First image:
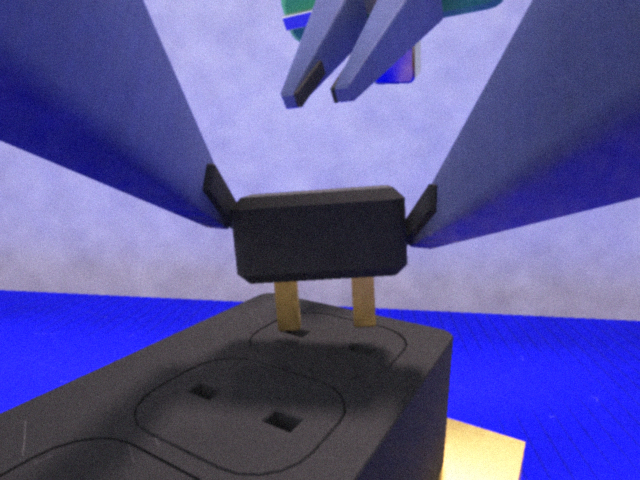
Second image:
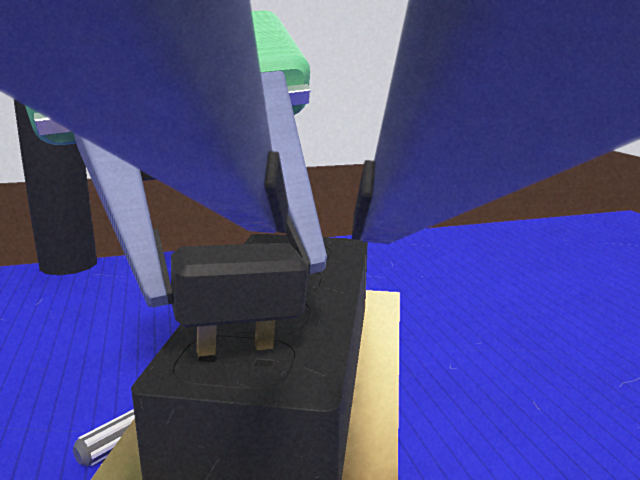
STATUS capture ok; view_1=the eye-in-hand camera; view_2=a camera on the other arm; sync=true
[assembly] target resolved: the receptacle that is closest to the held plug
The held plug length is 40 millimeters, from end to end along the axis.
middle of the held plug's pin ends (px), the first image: [327, 327]
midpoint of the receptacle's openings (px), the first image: [327, 339]
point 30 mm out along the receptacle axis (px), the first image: [328, 240]
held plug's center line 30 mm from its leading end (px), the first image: [319, 225]
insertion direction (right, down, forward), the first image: [-0.01, 0.98, 0.21]
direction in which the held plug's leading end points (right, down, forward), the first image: [0.07, 0.98, 0.16]
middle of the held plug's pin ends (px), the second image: [235, 350]
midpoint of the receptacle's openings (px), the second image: [235, 360]
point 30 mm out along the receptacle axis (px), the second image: [231, 287]
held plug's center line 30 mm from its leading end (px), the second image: [239, 278]
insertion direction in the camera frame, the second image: [-0.01, 0.94, 0.33]
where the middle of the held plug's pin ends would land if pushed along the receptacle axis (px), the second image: [235, 359]
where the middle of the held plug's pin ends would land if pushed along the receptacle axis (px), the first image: [327, 339]

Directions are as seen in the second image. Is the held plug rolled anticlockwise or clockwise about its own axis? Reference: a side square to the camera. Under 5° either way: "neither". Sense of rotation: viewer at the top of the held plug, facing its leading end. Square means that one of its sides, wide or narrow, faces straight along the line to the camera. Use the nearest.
anticlockwise

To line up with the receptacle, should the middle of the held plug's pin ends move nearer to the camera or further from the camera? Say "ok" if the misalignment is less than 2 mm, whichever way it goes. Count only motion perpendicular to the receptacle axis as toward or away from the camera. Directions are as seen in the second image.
ok

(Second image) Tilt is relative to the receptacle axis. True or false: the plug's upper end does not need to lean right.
true

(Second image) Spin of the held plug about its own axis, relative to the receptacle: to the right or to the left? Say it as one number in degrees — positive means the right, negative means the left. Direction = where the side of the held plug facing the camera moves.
28

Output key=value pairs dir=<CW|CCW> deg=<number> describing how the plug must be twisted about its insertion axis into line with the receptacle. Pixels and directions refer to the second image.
dir=CW deg=28

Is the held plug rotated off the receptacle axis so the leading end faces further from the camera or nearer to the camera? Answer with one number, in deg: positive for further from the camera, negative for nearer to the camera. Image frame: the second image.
2

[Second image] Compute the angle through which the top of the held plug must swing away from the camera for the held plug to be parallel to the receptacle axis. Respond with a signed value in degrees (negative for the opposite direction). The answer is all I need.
2
